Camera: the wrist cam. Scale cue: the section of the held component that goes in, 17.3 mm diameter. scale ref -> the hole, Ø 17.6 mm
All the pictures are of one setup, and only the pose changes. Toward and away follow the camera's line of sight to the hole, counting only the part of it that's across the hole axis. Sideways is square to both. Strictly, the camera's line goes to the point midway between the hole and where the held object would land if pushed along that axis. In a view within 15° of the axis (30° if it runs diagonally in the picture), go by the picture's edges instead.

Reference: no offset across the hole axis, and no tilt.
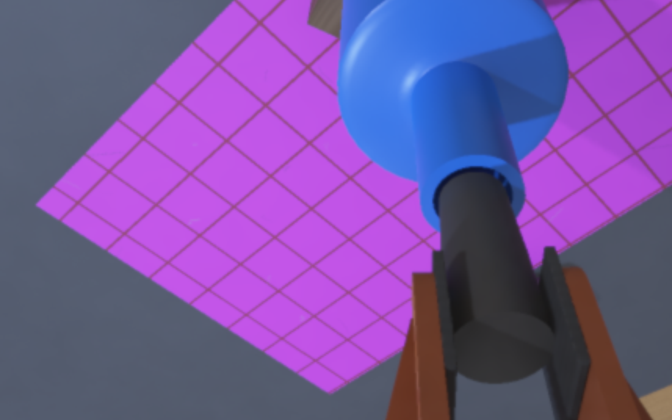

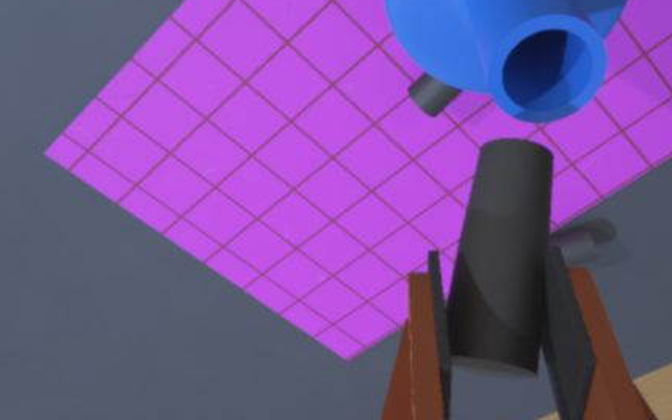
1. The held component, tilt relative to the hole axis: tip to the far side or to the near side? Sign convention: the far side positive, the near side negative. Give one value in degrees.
-26
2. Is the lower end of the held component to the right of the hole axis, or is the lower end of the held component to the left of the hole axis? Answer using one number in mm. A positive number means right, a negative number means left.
-11
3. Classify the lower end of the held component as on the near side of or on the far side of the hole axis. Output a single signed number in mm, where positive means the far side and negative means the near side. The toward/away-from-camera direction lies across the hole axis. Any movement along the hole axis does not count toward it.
11
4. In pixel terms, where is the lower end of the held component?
(516, 154)

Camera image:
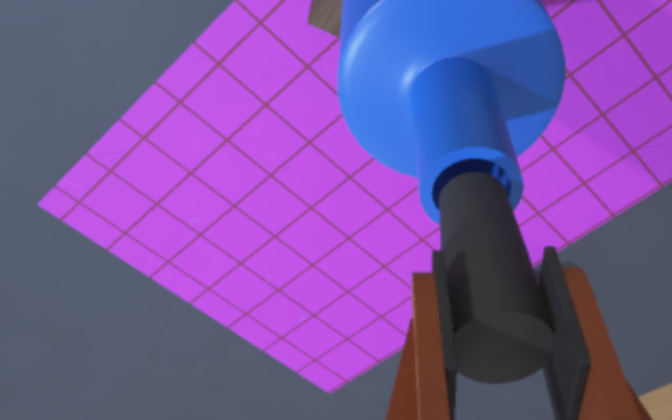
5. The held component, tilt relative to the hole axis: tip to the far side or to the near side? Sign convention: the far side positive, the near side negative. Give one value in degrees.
0
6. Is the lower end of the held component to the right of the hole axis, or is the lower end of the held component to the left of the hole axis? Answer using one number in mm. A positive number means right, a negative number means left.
0
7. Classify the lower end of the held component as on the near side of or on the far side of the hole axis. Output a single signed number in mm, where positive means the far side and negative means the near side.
0
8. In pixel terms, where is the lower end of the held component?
(472, 199)

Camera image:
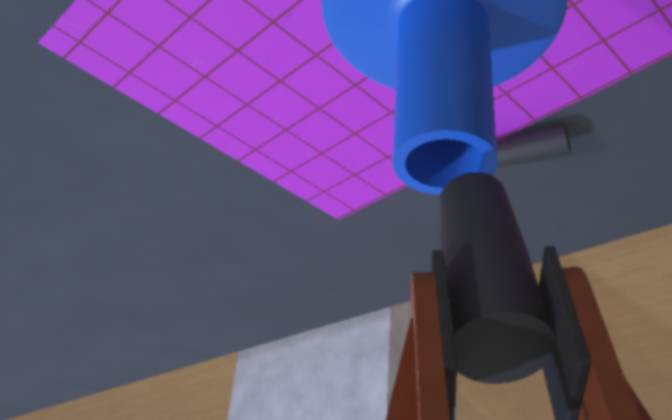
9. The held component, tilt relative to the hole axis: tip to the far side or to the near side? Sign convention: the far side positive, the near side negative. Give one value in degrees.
18
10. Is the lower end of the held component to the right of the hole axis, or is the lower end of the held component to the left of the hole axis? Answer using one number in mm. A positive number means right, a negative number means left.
6
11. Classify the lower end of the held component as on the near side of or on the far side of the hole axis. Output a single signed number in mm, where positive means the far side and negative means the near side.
4
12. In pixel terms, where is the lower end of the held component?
(472, 199)

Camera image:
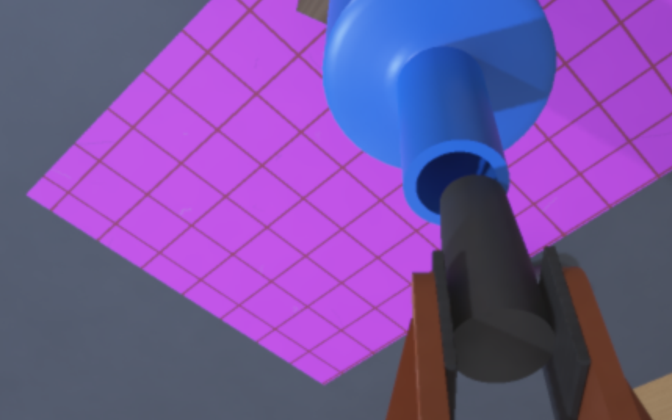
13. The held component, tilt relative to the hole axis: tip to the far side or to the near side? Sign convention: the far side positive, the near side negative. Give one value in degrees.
2
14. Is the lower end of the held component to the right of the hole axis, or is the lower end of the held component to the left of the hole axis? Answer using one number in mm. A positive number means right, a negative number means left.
3
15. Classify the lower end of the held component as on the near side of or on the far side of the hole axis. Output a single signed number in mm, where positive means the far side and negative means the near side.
5
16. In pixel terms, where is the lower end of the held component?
(473, 202)

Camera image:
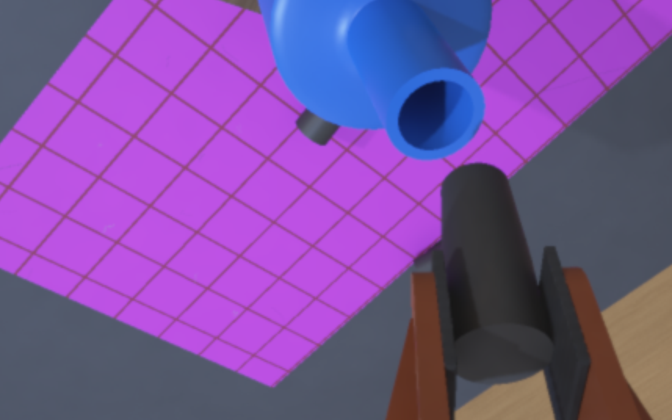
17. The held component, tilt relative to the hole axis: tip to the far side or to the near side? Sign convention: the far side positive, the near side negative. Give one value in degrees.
0
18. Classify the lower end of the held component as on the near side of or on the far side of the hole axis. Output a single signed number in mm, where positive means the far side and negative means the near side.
10
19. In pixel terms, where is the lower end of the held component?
(474, 188)

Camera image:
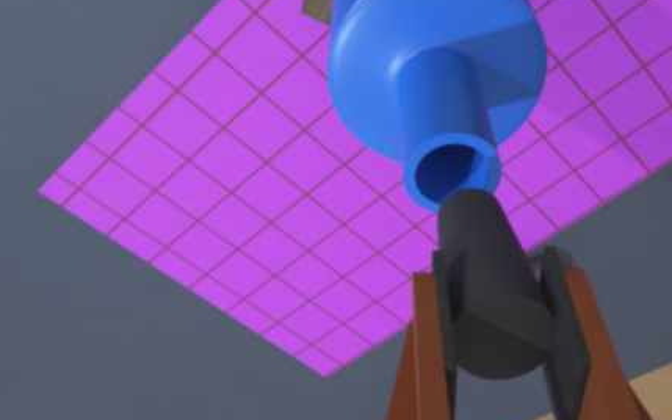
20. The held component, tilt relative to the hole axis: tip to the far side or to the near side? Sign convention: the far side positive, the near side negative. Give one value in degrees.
10
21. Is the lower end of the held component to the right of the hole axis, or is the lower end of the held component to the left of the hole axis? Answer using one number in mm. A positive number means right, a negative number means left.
2
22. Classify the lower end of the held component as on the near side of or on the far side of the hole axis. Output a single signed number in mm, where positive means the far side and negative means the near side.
4
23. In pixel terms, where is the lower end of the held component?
(469, 217)
